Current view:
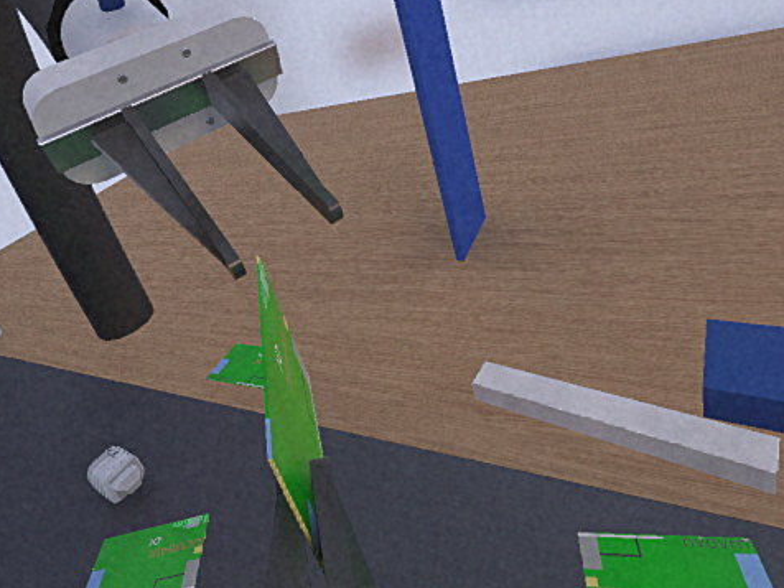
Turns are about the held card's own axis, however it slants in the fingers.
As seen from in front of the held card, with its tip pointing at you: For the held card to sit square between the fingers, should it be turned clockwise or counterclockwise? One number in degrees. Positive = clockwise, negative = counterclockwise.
-13

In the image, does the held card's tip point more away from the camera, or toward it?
Away
